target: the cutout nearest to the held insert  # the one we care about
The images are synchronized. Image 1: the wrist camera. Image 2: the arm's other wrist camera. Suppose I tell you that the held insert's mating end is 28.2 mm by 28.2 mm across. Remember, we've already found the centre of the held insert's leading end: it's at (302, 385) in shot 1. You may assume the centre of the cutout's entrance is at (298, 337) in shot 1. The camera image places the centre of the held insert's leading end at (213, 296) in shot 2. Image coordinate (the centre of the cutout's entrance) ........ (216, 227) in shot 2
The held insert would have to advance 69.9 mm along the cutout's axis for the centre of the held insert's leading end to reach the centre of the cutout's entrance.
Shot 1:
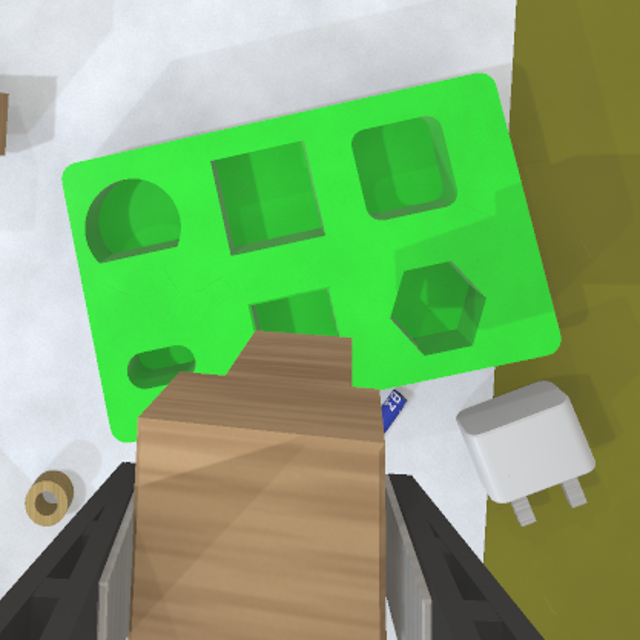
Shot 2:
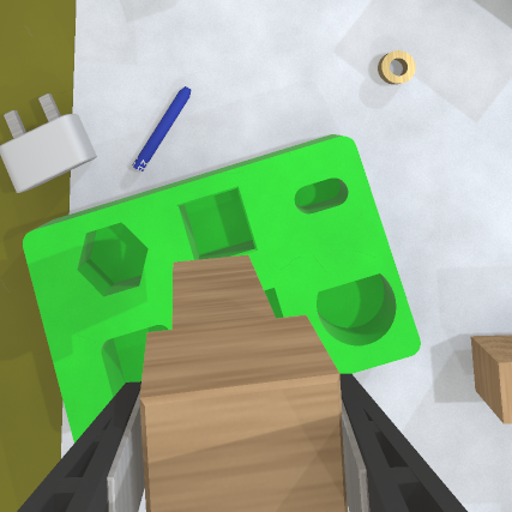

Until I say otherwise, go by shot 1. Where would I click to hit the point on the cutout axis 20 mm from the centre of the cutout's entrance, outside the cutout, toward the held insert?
(301, 356)
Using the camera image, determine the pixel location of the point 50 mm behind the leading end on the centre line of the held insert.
(281, 463)
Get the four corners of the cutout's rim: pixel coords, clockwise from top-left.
(250, 306), (328, 289), (347, 370), (268, 386)
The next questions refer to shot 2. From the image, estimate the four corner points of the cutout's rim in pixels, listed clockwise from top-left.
(178, 206), (236, 188), (255, 249), (195, 267)
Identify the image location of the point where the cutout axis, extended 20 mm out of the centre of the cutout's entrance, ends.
(214, 237)
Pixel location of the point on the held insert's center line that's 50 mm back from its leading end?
(227, 377)
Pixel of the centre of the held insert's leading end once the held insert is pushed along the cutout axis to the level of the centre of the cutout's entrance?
(221, 246)
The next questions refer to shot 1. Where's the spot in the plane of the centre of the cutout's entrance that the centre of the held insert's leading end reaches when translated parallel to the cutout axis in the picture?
(293, 313)
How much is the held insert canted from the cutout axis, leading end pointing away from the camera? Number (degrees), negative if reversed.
5
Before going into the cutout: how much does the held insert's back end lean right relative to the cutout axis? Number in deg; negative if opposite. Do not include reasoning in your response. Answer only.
-7
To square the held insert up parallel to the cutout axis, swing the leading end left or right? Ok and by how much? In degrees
Left, 7°
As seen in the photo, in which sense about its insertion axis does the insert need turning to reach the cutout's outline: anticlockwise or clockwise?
anticlockwise
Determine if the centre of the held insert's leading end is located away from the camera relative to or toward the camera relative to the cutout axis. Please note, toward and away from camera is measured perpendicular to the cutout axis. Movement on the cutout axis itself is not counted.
Toward
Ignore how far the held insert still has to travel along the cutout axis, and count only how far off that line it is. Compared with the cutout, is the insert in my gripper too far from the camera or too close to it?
It's too close to the camera.
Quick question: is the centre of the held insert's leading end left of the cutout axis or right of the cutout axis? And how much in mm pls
Left, 0.8 mm
